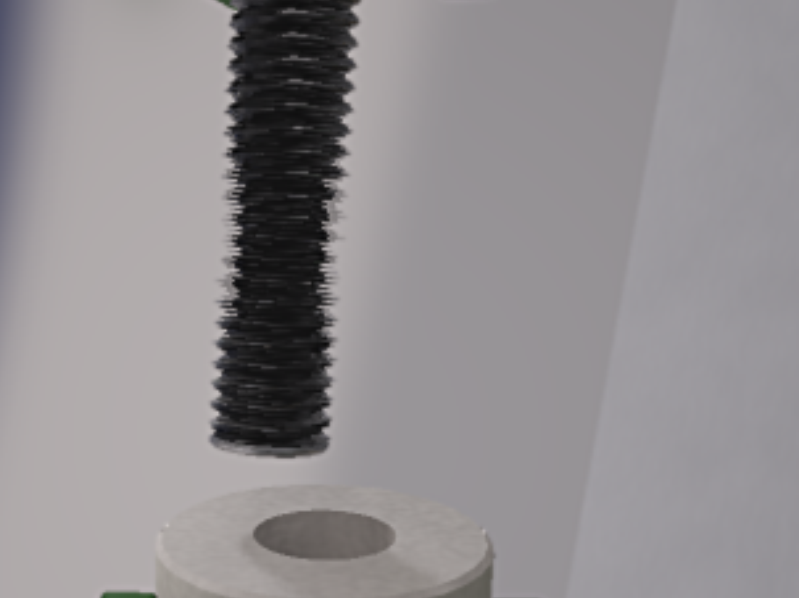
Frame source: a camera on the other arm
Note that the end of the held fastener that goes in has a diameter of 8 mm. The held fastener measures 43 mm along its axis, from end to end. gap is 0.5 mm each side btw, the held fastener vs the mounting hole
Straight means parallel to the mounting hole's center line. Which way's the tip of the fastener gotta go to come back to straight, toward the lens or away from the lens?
Away
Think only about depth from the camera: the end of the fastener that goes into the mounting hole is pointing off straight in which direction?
Toward the camera
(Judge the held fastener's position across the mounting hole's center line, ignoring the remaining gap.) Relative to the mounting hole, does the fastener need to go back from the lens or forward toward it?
Forward toward the lens, 2 mm.
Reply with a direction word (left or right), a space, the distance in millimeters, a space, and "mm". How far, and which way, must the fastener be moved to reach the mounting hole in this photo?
right 4 mm
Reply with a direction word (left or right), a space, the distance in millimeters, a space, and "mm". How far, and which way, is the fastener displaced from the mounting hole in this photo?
left 4 mm
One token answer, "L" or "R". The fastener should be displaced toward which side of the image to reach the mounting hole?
R
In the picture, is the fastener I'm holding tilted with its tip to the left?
Yes
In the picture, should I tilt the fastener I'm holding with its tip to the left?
No
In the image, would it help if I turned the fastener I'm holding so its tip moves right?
Yes
